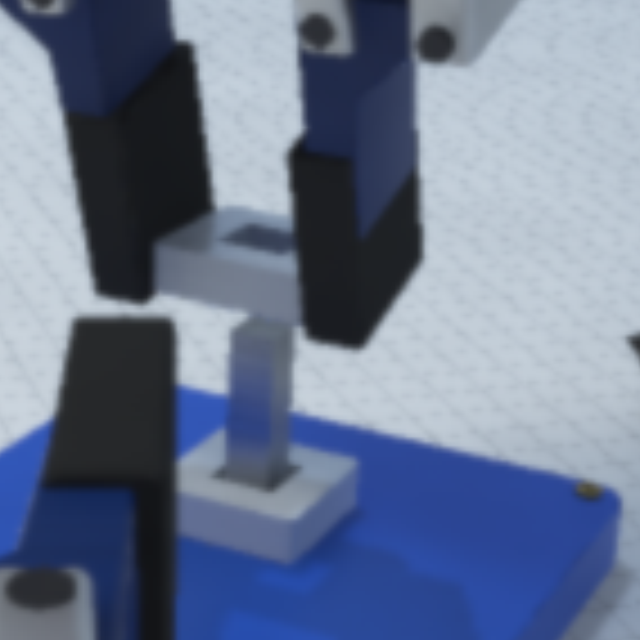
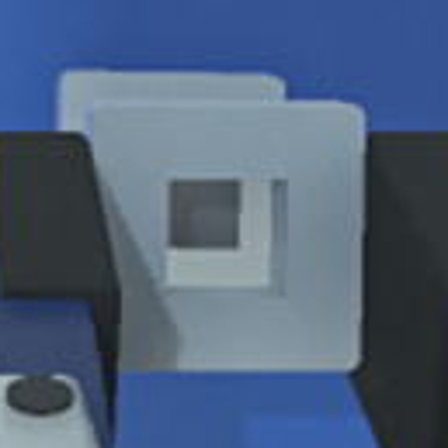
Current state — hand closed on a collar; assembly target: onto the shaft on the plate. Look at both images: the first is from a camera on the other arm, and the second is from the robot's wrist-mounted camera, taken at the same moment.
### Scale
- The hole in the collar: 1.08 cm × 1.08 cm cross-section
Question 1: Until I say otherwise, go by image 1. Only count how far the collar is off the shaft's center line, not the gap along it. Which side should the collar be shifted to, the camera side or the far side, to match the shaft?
The far side, 1 mm.
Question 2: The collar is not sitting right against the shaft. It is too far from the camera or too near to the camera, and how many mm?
Too near to the camera, by 1 mm.
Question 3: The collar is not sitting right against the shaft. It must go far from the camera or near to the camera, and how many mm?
Far from the camera, by 1 mm.
